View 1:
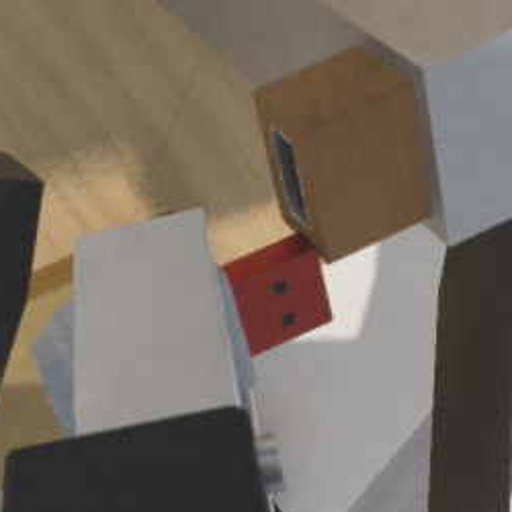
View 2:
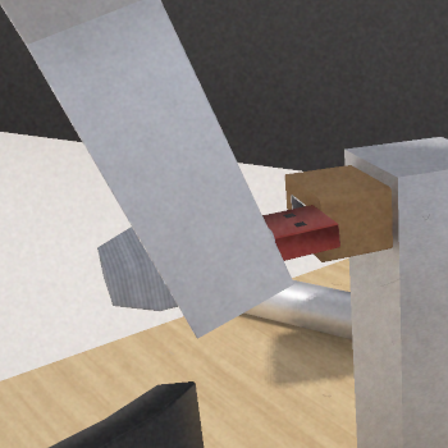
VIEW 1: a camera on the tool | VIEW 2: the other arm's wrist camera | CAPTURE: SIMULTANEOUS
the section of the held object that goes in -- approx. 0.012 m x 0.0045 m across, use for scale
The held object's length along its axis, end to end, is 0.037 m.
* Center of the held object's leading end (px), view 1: [318, 275]
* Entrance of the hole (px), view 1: [290, 177]
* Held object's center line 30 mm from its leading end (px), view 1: [97, 373]
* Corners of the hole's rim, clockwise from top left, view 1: [271, 126], [291, 143], [310, 229], [290, 209]
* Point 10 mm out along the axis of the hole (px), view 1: [216, 211]
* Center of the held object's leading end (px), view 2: [326, 225]
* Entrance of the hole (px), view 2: [303, 216]
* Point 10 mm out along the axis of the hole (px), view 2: [252, 225]
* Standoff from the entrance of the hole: 0.3 mm
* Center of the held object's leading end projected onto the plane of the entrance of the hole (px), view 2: [328, 224]
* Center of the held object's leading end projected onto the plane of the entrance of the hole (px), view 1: [320, 274]
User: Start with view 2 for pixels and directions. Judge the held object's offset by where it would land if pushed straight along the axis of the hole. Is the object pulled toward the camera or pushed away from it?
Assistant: pulled
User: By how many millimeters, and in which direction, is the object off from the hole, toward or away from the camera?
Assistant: 13.6 mm toward the camera
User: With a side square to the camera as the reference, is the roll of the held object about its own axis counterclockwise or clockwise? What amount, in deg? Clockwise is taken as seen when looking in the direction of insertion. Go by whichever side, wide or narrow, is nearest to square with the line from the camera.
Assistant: Clockwise, 22°
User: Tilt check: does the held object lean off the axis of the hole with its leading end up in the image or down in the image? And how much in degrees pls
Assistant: Up, 3°
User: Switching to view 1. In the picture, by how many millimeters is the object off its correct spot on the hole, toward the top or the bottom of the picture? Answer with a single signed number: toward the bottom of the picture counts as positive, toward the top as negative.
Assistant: +12.2 mm
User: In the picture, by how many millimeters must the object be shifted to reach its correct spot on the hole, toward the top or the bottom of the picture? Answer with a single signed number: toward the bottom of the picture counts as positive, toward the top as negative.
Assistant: -12.2 mm
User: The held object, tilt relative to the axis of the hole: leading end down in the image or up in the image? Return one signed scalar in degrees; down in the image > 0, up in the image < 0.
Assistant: +1
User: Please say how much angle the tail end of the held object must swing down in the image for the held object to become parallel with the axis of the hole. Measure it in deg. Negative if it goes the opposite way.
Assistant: +1
